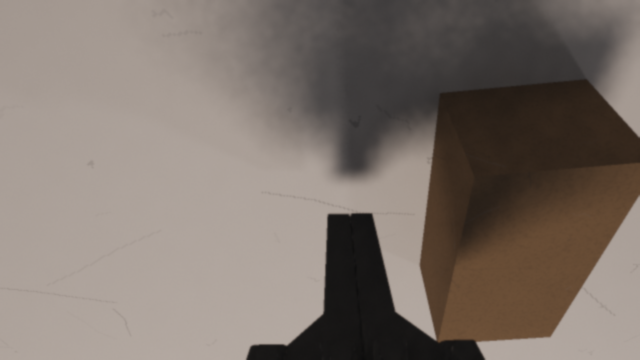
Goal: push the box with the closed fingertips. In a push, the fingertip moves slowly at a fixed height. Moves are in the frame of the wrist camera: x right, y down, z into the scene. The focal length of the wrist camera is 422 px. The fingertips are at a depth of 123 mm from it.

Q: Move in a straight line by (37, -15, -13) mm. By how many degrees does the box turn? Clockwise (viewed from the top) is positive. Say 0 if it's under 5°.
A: 22

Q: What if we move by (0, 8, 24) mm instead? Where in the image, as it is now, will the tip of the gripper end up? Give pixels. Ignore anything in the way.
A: (344, 248)

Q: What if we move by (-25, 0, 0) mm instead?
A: (263, 232)

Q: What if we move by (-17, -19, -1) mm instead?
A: (290, 169)
